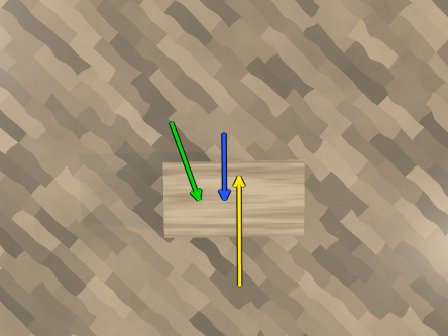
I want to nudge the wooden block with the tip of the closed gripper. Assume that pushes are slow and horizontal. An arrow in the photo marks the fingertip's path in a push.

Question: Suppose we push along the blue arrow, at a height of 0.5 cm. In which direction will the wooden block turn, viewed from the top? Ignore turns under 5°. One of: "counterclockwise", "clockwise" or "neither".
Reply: neither
